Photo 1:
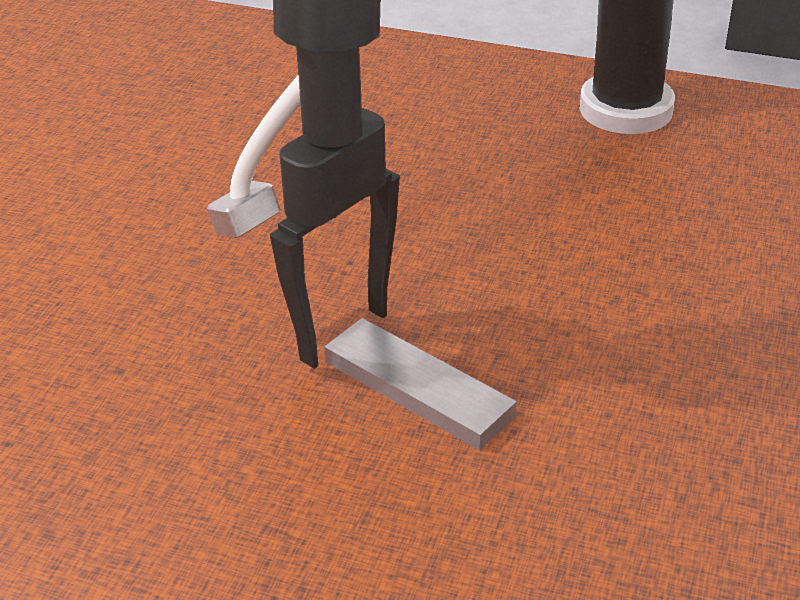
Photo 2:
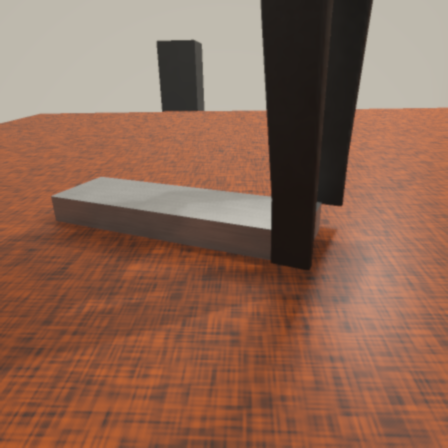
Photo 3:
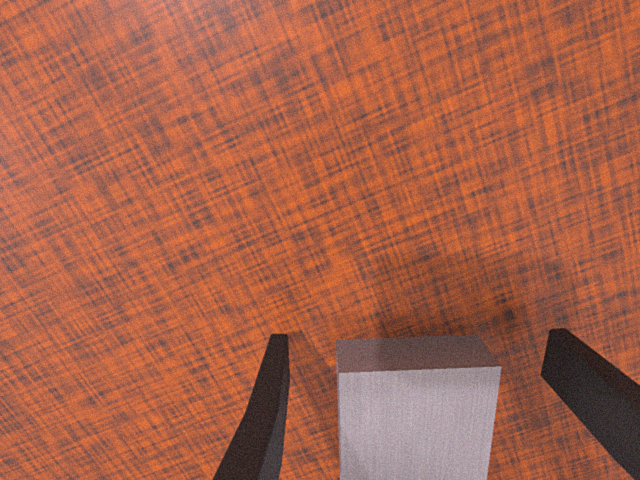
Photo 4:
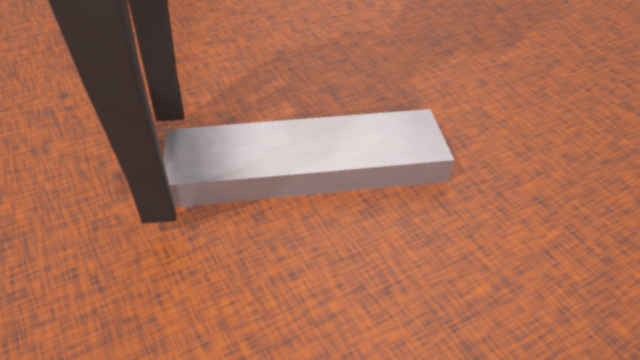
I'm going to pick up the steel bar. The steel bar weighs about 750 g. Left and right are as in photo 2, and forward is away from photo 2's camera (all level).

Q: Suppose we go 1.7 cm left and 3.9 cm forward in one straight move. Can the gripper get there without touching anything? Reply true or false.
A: false
